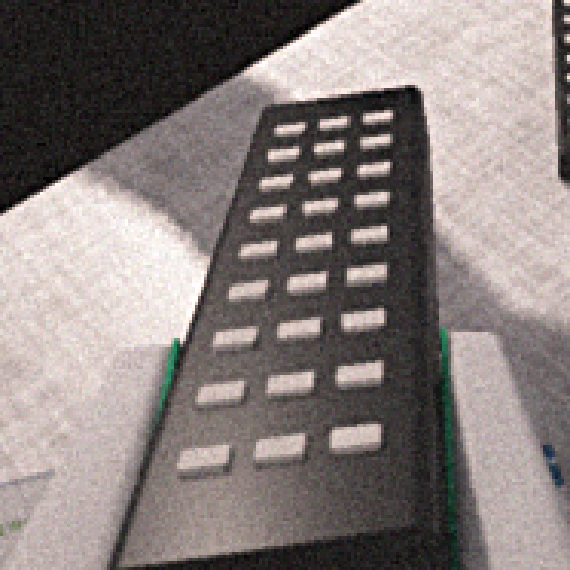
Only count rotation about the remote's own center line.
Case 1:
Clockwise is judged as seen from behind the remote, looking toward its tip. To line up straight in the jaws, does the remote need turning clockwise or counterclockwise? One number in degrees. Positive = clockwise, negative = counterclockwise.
7

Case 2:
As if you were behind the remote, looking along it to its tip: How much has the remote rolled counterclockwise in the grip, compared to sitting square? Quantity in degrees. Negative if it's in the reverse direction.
7

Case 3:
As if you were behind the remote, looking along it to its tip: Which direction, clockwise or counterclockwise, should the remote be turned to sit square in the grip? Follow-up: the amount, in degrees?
Clockwise, 7°

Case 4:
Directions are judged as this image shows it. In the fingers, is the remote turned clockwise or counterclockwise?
Counterclockwise
